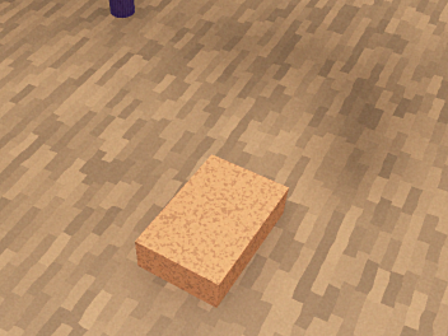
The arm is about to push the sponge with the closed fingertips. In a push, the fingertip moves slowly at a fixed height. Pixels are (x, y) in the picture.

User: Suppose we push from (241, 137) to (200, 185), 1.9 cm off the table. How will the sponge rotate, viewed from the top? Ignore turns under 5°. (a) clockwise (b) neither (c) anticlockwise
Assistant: c
